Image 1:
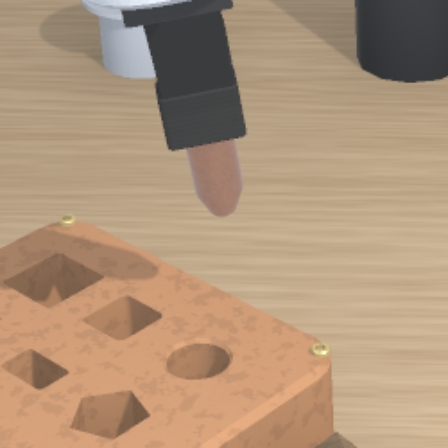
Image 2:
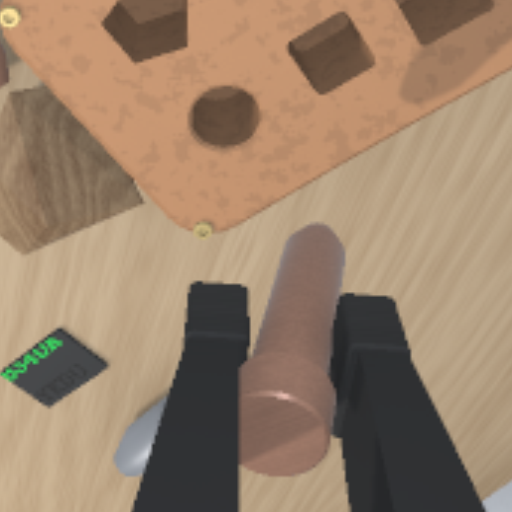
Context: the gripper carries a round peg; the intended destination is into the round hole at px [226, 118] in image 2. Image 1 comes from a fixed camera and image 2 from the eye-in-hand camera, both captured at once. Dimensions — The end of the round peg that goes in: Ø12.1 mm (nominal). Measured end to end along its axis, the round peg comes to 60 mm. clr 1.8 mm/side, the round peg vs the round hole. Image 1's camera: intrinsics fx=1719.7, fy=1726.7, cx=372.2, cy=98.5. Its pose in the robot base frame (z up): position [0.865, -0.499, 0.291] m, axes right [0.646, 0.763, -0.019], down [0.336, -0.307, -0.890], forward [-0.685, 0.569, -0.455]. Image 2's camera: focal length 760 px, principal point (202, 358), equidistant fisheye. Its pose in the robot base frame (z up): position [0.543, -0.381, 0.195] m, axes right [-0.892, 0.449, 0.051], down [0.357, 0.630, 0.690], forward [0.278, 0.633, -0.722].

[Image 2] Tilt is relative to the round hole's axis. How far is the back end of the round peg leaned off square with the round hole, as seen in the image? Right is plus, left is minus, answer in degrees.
-13°

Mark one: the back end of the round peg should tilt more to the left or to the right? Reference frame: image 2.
right

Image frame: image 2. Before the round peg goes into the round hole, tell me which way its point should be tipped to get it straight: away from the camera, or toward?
Toward

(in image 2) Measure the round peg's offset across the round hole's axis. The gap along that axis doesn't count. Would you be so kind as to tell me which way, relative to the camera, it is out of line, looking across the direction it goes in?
Away from the camera

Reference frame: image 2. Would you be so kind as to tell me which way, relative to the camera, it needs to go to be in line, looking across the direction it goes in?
Toward the camera
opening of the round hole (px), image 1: (197, 358)
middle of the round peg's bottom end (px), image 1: (222, 205)
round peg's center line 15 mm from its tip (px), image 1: (214, 164)
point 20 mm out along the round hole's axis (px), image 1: (192, 291)
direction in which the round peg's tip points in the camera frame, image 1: [0.07, 0.71, 0.70]
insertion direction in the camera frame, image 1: [0.02, 0.89, 0.46]
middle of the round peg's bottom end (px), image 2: (318, 238)
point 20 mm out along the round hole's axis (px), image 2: (233, 160)
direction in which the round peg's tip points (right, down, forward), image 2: [0.23, -0.58, 0.78]
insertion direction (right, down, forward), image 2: [-0.05, -0.69, 0.72]
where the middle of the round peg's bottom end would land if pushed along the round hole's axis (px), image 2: (293, 159)
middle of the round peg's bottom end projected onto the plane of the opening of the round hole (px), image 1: (230, 316)

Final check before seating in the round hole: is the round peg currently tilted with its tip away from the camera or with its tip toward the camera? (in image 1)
It is tilted with its tip 17° away from the camera.
